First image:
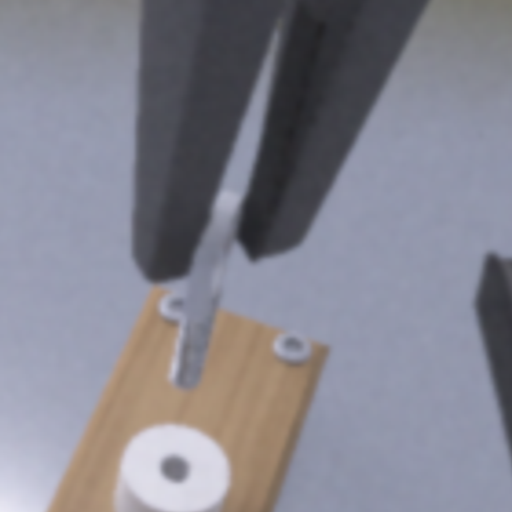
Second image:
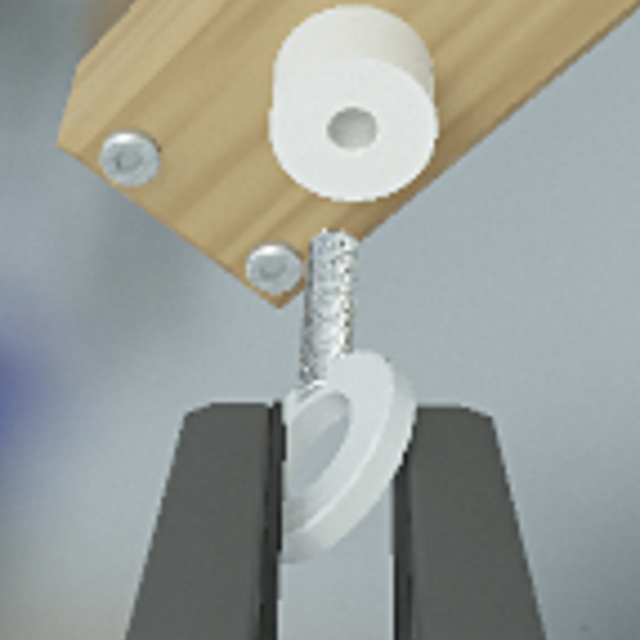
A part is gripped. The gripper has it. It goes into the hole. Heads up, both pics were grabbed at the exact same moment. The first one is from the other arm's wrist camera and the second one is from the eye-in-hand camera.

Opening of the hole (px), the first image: (176, 468)
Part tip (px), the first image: (185, 379)
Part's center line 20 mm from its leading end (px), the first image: (208, 276)
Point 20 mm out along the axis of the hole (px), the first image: (200, 378)
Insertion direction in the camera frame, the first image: [-0.10, 0.67, 0.74]
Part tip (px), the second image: (333, 248)
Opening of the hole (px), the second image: (353, 131)
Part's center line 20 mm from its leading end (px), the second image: (322, 418)
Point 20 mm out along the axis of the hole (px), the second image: (351, 265)
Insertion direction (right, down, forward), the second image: [0.03, -0.68, 0.73]
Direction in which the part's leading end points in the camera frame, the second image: [0.05, -0.69, 0.73]
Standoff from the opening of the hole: 19 mm
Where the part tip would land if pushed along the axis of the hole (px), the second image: (336, 120)
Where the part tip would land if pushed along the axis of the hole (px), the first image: (163, 465)

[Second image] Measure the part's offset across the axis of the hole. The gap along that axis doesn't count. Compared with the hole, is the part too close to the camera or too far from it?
Too close

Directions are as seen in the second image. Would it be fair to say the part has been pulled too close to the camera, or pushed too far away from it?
pulled
